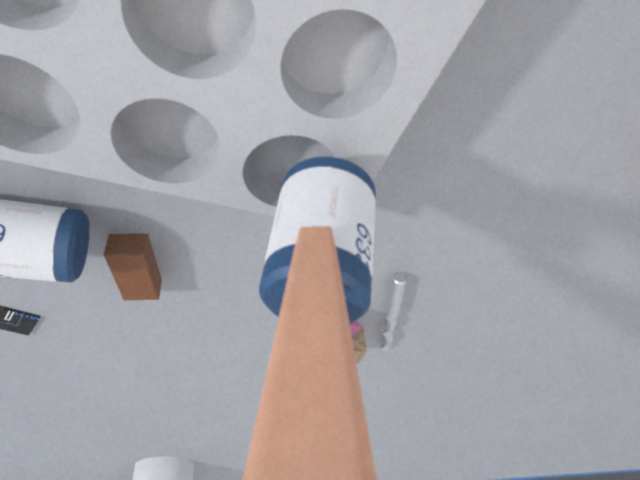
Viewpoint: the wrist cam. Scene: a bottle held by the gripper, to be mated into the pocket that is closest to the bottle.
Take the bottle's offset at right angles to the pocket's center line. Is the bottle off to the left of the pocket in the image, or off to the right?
It's off to the right.

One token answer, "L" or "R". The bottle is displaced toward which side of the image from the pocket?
R

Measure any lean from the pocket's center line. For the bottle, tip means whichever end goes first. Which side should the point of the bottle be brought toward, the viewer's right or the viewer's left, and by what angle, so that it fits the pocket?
The viewer's left, 11°

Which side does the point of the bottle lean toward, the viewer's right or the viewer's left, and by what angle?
The viewer's right, 11°
